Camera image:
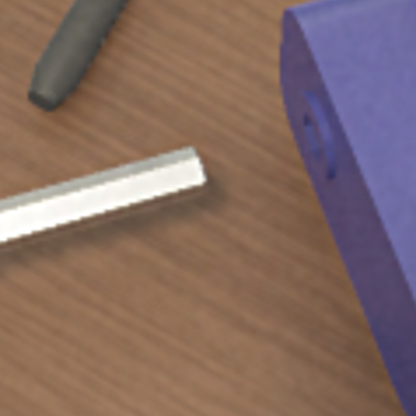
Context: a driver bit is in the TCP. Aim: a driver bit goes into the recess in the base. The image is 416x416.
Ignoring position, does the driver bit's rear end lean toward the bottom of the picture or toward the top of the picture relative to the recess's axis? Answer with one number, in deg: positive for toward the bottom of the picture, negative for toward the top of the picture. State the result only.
0
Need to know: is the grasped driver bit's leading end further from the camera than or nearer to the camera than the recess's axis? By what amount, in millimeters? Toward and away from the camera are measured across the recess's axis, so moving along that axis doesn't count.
Can't tell exactly from this view: somewhere between 12.0 mm nearer and 2.0 mm further. A closer look or another angle would help.
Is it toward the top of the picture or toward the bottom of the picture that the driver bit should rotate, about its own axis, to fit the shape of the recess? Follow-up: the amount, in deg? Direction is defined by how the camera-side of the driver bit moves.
Can't tell exactly from this view: probably between 9° up and 24° down. A closer look or another angle would help.
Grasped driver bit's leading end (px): (201, 169)
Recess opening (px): (311, 137)
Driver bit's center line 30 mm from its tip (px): (54, 211)
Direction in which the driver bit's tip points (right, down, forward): [0.94, -0.29, 0.15]
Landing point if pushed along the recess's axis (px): (311, 137)
